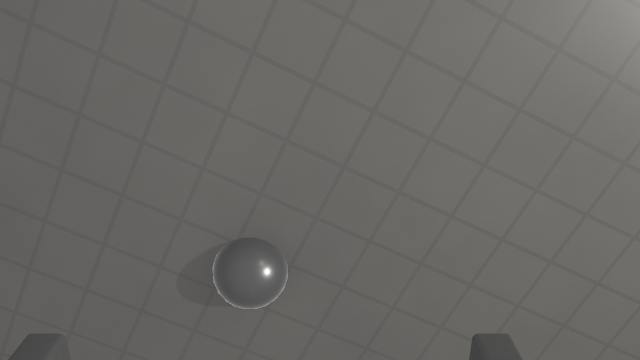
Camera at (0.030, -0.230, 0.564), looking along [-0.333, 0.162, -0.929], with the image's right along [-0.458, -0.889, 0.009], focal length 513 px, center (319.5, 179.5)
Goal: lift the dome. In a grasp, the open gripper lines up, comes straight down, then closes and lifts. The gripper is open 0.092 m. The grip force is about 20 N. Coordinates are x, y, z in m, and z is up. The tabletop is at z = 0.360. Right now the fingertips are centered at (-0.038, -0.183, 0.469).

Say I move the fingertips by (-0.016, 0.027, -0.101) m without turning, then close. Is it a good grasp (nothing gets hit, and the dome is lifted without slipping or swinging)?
No.

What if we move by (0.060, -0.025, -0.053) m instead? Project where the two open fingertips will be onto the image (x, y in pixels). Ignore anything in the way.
(92, 39) and (420, 41)
